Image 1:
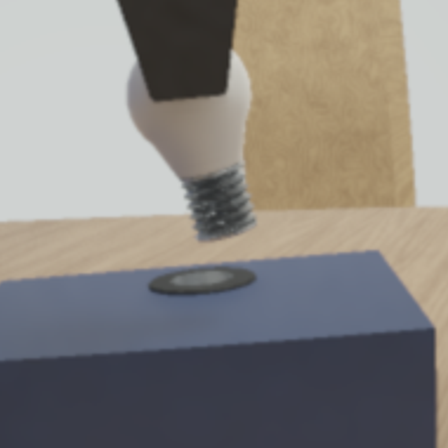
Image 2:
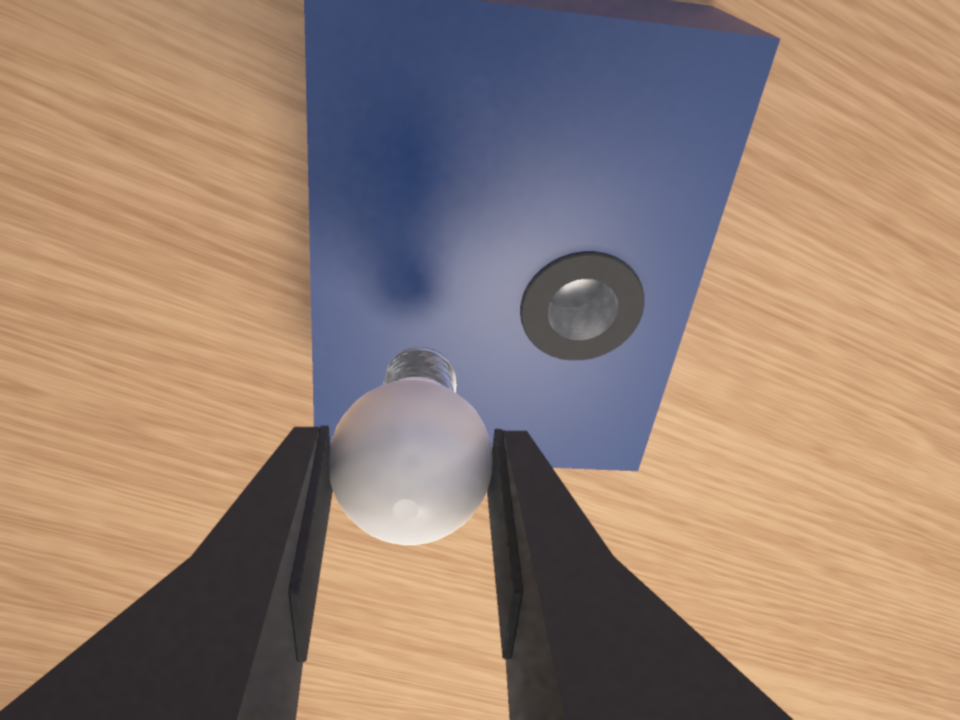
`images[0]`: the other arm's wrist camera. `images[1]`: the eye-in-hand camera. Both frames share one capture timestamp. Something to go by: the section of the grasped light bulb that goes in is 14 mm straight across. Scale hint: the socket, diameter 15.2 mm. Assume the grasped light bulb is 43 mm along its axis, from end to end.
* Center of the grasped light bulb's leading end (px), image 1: (226, 232)
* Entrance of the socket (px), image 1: (201, 278)
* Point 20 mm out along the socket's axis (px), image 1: (194, 198)
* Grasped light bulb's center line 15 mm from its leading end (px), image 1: (207, 163)
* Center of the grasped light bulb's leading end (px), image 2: (420, 377)
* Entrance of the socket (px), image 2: (582, 310)
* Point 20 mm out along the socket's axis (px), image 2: (601, 364)
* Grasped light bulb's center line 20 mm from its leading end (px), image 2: (415, 429)
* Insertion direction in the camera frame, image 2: [-0.07, -0.57, 0.82]
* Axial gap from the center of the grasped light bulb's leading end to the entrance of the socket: 0.0166 m
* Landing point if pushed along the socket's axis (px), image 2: (421, 331)
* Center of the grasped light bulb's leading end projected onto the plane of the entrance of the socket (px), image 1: (233, 308)
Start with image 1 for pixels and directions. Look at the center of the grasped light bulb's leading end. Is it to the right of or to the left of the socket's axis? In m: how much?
0.0066 m right
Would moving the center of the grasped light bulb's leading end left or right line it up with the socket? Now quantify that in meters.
0.0066 m left
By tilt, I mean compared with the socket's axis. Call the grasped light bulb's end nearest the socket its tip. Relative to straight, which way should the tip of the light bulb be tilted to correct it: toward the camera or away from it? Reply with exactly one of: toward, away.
toward
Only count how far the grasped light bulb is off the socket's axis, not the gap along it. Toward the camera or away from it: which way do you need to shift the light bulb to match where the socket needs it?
Away
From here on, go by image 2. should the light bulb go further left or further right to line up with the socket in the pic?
further right
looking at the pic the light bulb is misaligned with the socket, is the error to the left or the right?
to the left
